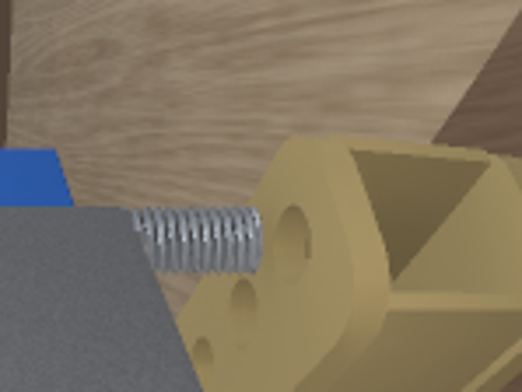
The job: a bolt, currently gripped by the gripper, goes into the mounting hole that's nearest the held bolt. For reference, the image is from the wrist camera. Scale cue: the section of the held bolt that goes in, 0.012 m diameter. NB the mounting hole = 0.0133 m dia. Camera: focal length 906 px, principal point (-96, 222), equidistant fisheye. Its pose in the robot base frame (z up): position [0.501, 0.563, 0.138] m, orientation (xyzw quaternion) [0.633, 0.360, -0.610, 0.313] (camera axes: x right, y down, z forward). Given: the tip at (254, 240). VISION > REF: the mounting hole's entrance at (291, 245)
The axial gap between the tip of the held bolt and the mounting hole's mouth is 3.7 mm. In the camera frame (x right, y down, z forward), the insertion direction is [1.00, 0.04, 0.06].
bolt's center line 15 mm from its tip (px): (170, 240)
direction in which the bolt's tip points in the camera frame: [0.99, 0.00, -0.13]
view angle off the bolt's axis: 75 degrees
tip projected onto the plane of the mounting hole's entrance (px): (273, 240)
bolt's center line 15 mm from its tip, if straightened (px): (174, 236)
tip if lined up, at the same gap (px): (272, 244)
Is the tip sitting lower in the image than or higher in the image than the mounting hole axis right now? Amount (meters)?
higher, 0.001 m
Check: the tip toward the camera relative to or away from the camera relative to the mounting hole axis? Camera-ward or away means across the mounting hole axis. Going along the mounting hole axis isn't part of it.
away
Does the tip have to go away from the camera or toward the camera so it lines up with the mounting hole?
toward
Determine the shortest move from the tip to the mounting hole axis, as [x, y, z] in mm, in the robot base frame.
[4.2, 5.4, 0.0]
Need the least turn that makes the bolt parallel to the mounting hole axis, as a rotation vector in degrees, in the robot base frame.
[-10, 4, 0]
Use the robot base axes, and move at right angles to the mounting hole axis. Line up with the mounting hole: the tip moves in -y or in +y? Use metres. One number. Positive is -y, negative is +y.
-0.005
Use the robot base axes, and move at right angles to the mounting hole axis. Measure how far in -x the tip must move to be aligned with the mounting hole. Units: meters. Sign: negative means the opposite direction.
-0.004
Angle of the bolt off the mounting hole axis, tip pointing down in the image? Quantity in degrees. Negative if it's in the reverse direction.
-2
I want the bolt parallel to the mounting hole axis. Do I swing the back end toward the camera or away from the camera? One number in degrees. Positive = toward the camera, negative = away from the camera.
11
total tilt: 11 degrees
